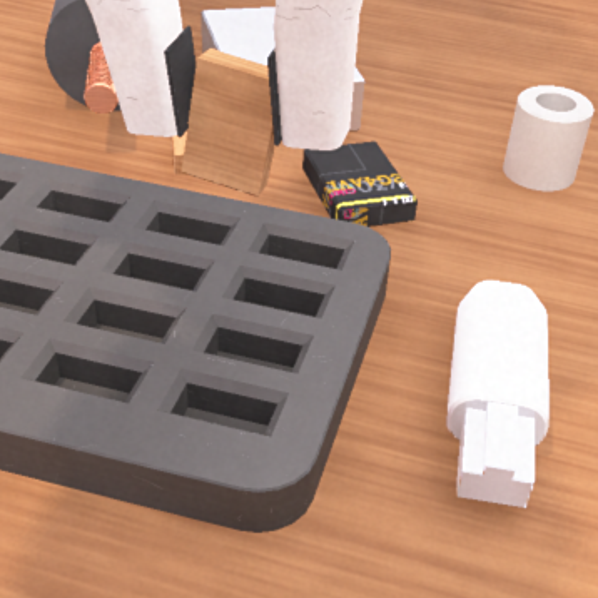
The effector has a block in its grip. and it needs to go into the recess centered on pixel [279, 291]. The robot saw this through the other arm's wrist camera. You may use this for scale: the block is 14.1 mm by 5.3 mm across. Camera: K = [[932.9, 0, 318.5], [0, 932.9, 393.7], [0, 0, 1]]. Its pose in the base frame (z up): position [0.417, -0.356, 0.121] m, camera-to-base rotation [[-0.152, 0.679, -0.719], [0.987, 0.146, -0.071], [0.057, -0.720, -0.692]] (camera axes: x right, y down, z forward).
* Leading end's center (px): (224, 180)
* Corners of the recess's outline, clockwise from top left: (244, 271), (325, 288), (315, 312), (232, 294)
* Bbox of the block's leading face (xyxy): [184, 164, 263, 196]
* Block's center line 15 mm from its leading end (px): (238, 97)
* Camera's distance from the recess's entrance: 18.1 cm
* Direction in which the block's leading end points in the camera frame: [-0.22, 0.78, 0.59]
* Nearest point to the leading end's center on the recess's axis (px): (283, 182)
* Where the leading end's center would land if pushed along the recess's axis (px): (226, 289)
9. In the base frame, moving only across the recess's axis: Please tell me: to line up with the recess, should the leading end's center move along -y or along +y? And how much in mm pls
+y, 10.1 mm
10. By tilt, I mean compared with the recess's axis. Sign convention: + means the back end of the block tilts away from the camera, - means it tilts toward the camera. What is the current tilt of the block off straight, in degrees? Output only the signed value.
+6
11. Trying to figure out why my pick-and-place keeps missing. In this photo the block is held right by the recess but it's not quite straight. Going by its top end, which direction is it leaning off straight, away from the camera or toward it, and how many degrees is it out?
Away from the camera, 6°
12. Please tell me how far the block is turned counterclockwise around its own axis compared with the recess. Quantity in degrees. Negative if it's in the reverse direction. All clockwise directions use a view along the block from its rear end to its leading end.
0
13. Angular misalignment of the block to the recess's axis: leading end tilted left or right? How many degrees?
Left, 10°
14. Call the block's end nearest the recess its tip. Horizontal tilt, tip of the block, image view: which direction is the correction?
Right
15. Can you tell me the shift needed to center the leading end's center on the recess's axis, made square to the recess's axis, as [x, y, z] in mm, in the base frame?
[-1.8, 10.1, 0.0]
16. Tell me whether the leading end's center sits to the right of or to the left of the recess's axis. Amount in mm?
Left, 10.2 mm
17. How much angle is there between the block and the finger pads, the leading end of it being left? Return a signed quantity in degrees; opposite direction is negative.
13
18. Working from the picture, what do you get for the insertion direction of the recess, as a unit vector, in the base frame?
[0.00, 0.00, -1.00]
